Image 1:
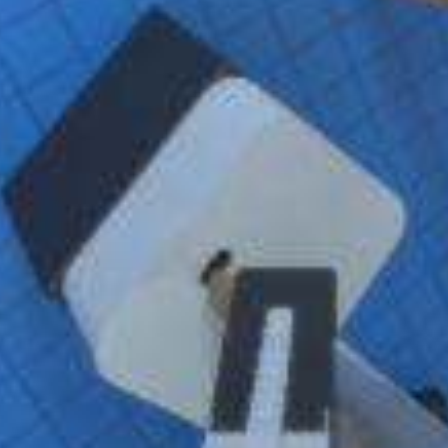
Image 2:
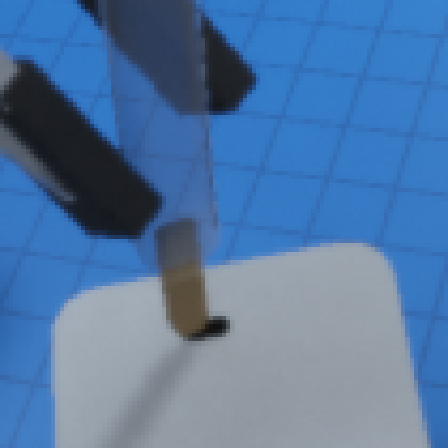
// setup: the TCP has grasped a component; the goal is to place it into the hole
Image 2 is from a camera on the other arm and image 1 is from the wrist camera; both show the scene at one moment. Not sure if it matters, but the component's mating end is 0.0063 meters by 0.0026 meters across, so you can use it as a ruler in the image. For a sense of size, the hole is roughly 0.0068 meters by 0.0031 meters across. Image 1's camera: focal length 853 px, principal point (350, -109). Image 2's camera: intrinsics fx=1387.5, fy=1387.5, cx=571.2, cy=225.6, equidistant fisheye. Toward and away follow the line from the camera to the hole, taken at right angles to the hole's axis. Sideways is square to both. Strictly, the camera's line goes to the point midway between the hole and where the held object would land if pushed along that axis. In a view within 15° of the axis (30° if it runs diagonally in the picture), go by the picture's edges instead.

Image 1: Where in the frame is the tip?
(213, 283)
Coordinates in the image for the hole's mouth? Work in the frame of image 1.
(216, 267)
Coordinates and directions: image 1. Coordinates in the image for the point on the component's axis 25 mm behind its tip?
(271, 339)
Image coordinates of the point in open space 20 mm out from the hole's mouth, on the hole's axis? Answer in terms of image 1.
(266, 331)
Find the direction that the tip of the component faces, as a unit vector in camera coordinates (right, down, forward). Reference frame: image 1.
[-0.49, 0.06, 0.87]
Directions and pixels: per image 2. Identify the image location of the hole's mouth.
(206, 328)
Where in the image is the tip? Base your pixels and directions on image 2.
(189, 329)
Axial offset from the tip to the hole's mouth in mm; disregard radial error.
1.3 mm
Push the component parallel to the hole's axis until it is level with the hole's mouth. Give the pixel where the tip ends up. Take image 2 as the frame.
(191, 334)
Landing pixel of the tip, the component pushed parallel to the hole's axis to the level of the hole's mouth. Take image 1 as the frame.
(210, 279)
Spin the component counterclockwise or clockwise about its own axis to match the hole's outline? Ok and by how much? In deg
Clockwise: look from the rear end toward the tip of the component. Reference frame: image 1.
Can't tell exactly from this view: somewhere between 32° clockwise and 4° clockwise. I'd look again from closer, or from another side.
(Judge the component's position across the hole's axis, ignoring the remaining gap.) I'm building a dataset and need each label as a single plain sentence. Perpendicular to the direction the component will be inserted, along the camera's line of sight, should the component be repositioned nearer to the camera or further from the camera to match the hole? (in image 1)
It should be repositioned nearer to the camera.
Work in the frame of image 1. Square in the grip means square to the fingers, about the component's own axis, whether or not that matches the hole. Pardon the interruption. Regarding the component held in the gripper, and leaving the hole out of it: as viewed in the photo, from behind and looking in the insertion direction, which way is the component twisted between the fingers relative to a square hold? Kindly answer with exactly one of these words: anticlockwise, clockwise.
clockwise
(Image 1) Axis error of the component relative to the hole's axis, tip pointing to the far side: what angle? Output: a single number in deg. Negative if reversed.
+11
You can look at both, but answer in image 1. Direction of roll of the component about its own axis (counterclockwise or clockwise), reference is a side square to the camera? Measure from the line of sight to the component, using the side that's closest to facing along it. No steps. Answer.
Counterclockwise
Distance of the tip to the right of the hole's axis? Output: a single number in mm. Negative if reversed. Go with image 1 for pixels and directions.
-2.1
